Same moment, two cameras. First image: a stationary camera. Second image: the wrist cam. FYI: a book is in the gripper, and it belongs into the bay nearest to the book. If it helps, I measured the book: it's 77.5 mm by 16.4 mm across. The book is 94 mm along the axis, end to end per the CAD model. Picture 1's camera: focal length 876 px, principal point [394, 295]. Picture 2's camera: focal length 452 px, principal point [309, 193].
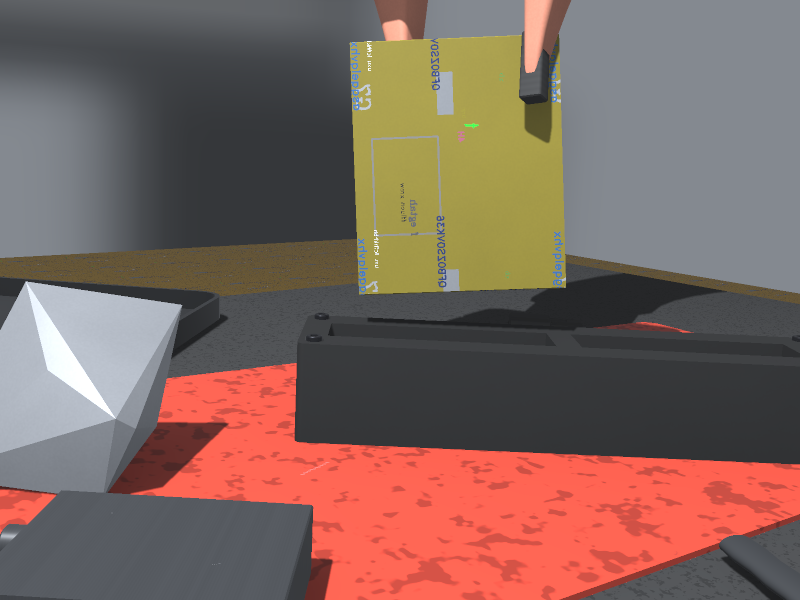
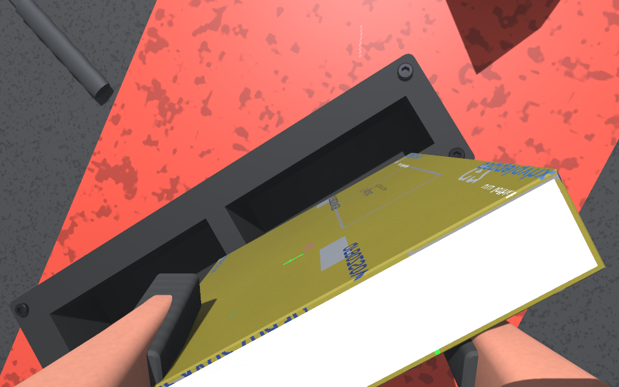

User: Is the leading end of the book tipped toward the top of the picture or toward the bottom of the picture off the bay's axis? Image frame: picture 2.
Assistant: up

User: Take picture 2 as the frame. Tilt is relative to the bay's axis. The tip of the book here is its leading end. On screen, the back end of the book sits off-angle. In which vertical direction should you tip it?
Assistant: Up

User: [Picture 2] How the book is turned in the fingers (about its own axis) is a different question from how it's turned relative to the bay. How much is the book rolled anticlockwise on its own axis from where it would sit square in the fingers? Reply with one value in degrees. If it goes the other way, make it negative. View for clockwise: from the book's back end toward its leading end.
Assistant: 29

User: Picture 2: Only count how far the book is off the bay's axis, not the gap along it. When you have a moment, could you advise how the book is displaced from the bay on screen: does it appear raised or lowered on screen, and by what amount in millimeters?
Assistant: Lowered, 18.0 mm

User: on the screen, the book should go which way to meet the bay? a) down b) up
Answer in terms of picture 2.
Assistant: b

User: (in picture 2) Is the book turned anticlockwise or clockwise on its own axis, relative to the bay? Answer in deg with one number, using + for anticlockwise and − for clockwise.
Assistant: -2

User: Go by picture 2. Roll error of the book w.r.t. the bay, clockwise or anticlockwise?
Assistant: clockwise

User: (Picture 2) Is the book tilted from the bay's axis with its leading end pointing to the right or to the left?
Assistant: left

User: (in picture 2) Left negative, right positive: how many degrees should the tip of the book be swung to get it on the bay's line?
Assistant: 8°
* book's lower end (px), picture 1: [461, 290]
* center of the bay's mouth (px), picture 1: [440, 334]
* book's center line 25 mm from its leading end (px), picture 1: [459, 225]
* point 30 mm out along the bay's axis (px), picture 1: [445, 253]
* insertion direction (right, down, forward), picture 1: [-0.05, 0.98, 0.18]
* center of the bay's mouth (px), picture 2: [325, 176]
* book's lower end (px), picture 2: [325, 226]
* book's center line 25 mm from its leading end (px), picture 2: [327, 242]
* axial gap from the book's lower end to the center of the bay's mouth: 13.8 mm
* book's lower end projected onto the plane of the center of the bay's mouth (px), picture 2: [329, 222]
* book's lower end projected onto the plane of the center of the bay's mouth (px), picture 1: [458, 325]

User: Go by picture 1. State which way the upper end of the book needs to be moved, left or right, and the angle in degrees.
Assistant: Right, 5 degrees
